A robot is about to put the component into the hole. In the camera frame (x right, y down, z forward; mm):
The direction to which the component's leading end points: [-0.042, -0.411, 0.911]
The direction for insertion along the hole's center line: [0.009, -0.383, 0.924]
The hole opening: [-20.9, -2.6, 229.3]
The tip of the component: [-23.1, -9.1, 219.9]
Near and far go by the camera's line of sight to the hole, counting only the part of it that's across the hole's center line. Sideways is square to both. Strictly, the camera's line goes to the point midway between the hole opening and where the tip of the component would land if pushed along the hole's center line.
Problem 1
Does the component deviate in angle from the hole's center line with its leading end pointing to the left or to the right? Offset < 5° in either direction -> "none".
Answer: none
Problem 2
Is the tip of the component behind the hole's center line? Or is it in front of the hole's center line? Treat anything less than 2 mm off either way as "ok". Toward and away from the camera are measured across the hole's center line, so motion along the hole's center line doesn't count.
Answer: in front
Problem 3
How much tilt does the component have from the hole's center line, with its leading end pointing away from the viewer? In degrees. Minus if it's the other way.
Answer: -1
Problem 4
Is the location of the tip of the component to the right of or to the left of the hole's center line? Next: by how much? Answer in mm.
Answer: left, 5 mm
